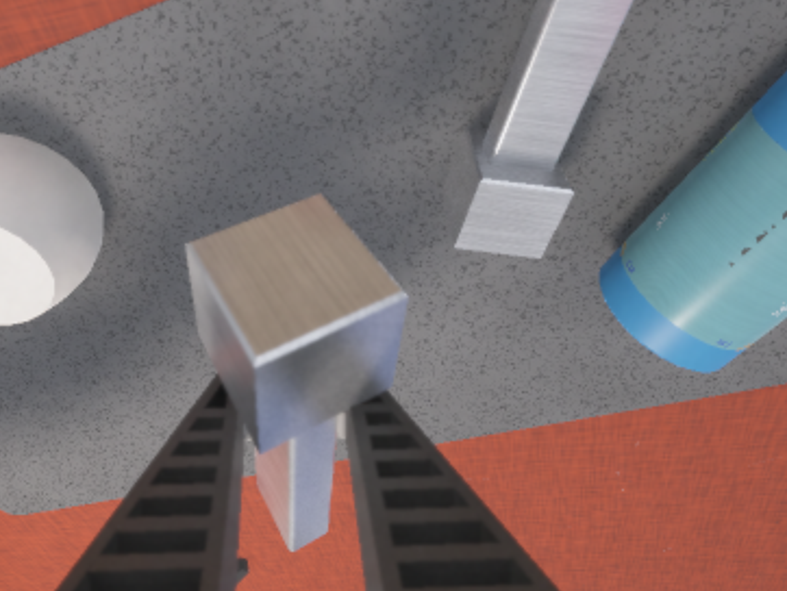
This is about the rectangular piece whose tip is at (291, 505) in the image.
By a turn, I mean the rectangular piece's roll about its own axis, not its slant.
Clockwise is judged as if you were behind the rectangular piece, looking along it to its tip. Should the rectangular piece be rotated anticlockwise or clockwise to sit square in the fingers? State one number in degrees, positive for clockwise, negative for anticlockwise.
+27
